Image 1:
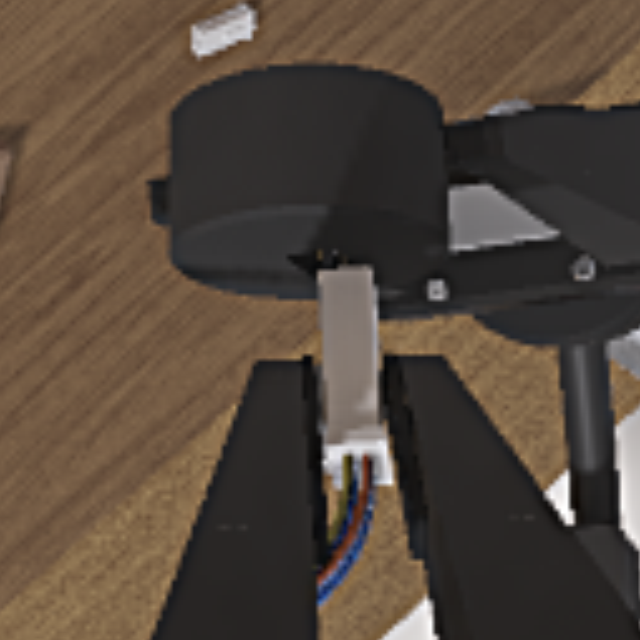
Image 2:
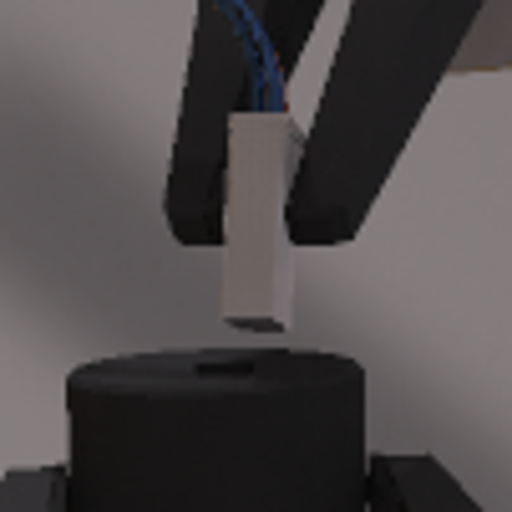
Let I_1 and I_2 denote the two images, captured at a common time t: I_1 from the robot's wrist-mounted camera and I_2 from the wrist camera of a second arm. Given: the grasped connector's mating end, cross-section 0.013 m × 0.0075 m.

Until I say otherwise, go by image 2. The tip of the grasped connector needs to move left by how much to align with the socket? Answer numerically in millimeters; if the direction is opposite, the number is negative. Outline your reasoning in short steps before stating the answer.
Tip at (255, 326), socket at (225, 368)
Gap along the axis ≈ 5.3 mm
Pushed straight in, it lands at (256, 364)
Its miss has a component of 31.2 px right
Scale that way ≈ 7.29 px/mm
Offset = 31.2 / 7.29 = 4.3 mm
Answer: 4.3

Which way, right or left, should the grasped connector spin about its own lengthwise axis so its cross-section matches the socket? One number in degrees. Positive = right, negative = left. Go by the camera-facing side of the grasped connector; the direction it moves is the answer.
17

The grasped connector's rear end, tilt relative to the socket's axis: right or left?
Right

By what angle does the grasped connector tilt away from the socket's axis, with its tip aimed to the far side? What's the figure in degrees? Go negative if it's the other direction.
-13

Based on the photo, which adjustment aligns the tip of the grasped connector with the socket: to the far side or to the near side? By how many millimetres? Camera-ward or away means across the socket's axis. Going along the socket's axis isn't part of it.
3.4 mm to the near side
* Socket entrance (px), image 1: (326, 265)
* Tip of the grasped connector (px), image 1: (348, 290)
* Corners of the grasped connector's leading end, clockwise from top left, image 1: (317, 268), (370, 263), (377, 310), (326, 314)
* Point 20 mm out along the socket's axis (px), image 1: (330, 396)
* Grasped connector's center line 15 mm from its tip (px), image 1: (354, 381)
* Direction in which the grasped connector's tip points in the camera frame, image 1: [-0.02, -0.86, 0.51]
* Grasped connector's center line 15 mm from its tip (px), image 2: (263, 217)
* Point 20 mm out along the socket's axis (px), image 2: (221, 220)
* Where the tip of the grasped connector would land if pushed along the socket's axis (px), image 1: (347, 255)

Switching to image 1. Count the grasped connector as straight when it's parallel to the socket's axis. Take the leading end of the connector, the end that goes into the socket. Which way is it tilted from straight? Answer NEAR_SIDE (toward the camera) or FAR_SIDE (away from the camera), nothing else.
FAR_SIDE

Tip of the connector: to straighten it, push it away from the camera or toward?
Toward
